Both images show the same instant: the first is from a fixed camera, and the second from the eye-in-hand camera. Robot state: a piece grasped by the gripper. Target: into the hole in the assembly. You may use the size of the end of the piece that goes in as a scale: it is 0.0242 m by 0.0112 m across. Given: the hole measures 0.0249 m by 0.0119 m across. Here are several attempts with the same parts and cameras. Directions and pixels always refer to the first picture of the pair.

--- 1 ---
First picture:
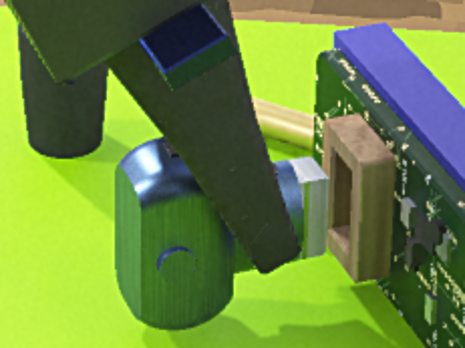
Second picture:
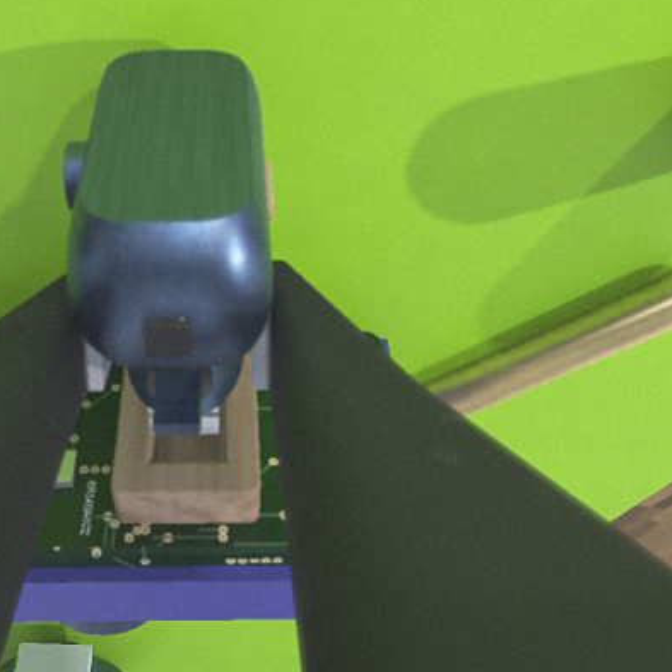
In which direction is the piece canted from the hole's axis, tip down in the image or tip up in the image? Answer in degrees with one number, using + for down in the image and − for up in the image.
0

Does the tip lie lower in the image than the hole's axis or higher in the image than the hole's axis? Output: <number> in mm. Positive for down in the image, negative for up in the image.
0.0

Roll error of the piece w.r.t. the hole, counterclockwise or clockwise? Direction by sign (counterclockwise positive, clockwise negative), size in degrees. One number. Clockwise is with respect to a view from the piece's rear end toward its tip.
0

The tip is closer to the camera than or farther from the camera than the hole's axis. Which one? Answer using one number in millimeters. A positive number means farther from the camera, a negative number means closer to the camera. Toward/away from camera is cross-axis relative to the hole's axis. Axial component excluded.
0.0

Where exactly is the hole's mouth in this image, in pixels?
(339,201)

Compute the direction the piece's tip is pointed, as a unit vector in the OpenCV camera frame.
[0.95, -0.15, 0.27]

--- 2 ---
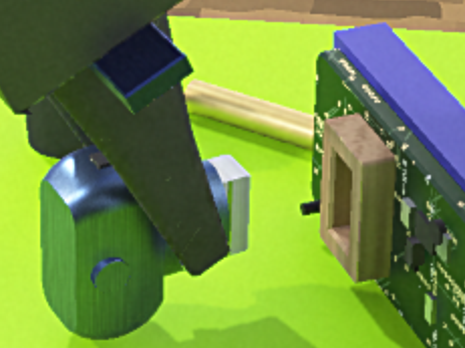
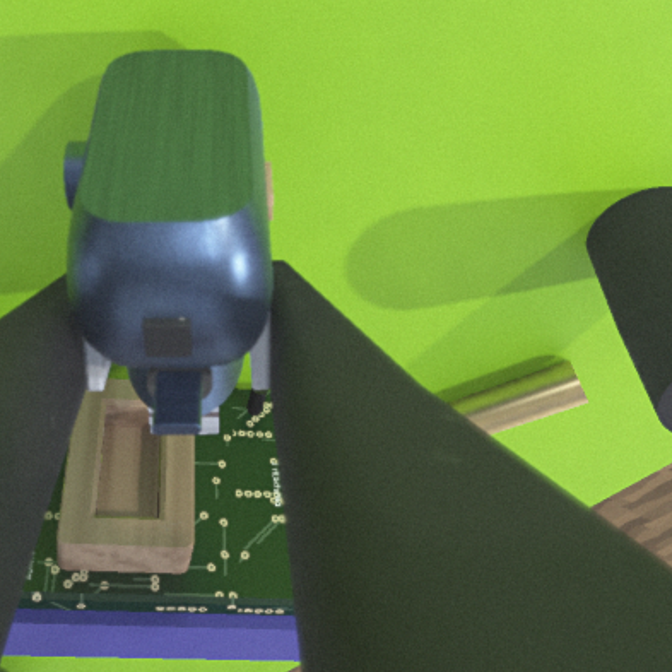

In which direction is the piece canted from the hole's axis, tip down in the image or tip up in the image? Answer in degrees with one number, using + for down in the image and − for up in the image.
-5

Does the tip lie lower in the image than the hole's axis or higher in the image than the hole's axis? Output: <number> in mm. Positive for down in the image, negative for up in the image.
-4.9

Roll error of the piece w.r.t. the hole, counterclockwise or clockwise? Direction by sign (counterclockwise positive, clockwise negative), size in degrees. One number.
-2

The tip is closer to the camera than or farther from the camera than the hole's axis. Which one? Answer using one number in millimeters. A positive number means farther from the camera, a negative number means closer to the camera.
6.9

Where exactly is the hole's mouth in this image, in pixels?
(339,201)

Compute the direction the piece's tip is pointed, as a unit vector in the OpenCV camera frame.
[0.90, -0.22, 0.38]
